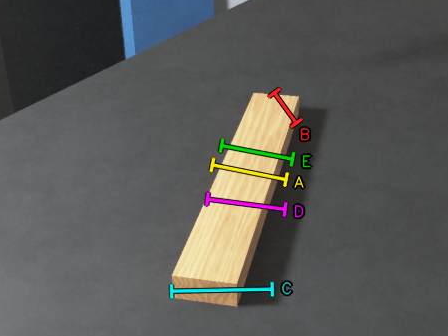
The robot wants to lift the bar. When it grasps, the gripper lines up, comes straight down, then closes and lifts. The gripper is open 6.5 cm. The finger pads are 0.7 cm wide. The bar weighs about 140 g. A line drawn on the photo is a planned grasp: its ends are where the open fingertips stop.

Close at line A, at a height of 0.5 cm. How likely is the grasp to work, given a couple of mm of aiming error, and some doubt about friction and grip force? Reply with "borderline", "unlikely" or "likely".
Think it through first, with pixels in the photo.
Open fingertips: [212, 164] and [286, 179]
Way in: clear.
The fingers overlap it by 1.4 cm from their tips.
Width at the pads: 4.4 cm
Once gripped, the pads press on it about 10° from head-on.
Weight: about 140 g
Center of mass: [247, 180], 1.9 cm horizontally from the middle of where it's gripped
The pads can hold that.
Answer: likely
